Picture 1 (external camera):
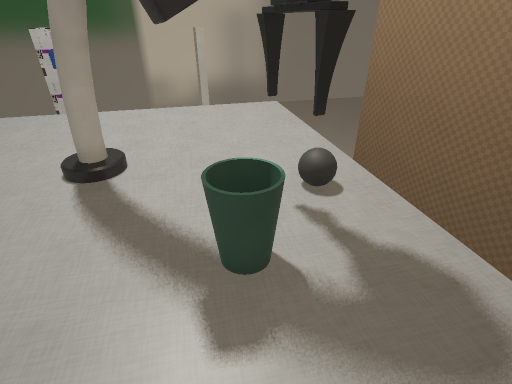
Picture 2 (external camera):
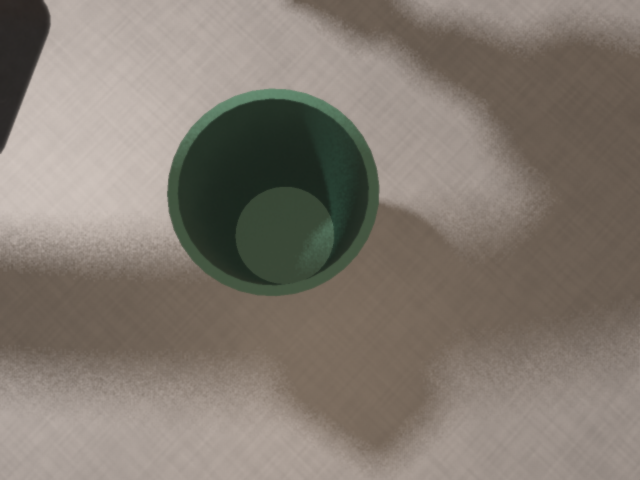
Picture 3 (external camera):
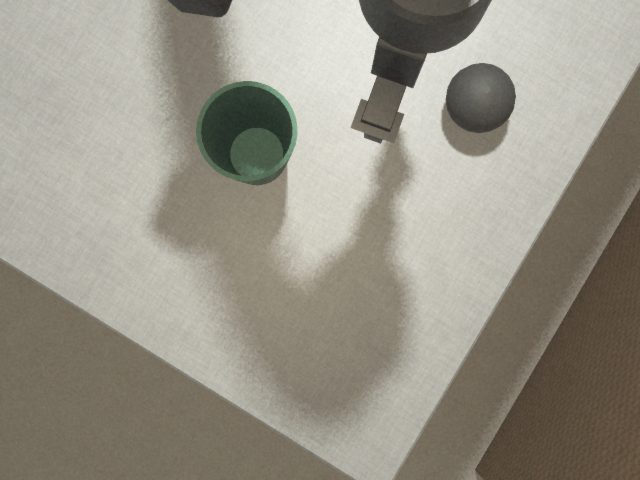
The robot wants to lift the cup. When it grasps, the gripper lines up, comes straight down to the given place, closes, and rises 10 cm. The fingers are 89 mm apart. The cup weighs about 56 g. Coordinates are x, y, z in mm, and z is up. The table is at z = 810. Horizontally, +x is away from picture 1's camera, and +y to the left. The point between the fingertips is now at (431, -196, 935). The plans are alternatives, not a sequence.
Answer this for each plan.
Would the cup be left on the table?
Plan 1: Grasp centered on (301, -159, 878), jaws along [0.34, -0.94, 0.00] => Yes.
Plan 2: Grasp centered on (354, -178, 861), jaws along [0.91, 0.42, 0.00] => Yes.
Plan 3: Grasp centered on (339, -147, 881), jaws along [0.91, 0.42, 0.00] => No.
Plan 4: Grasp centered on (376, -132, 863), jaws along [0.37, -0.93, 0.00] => Yes.
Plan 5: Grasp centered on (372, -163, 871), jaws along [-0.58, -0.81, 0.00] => Yes.
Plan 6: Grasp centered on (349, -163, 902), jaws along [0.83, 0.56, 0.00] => Yes.
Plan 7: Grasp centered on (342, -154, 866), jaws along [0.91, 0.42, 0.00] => No.
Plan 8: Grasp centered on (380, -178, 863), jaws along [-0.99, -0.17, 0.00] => Yes.
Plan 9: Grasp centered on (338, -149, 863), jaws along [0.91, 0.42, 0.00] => No.
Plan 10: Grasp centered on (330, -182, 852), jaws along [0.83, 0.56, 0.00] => Yes.
